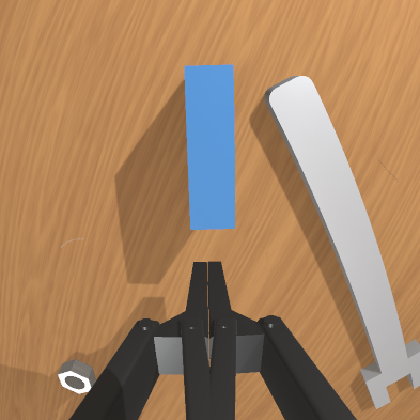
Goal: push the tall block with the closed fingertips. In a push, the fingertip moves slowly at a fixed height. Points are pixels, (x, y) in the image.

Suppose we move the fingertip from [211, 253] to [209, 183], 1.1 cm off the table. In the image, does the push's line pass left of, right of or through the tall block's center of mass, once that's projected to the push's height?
Through it

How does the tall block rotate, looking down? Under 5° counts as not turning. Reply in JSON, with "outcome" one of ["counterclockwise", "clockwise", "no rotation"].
{"outcome": "no rotation"}
